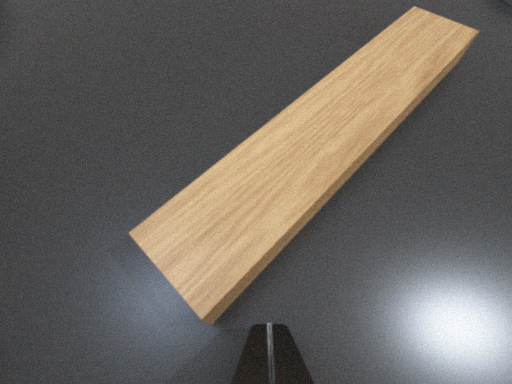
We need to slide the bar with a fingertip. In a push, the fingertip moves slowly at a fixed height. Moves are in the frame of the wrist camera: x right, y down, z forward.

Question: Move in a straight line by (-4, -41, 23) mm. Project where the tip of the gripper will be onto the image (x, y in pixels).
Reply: (256, 202)

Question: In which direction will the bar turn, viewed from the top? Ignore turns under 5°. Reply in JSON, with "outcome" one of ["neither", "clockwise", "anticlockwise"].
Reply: {"outcome": "clockwise"}

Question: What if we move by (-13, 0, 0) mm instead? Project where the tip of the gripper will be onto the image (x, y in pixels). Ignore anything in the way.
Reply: (228, 329)

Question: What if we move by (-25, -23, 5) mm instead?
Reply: (195, 255)
